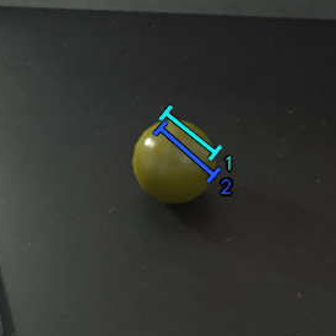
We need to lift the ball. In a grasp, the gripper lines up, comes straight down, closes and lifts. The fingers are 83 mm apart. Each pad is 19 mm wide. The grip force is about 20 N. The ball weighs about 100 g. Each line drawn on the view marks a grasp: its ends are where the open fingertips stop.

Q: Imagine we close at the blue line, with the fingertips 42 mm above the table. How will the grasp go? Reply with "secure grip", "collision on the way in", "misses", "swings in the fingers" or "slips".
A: secure grip
